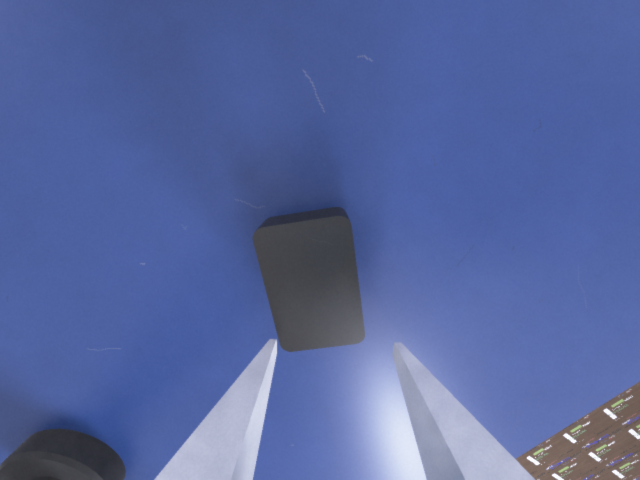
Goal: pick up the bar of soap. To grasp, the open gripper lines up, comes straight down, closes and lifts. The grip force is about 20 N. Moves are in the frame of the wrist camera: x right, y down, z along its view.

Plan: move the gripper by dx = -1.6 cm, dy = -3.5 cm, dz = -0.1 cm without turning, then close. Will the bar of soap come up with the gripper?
Yes

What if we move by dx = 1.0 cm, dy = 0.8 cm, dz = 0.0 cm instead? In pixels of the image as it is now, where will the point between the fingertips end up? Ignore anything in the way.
[351, 359]

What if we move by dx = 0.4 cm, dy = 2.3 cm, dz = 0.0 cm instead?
[341, 387]
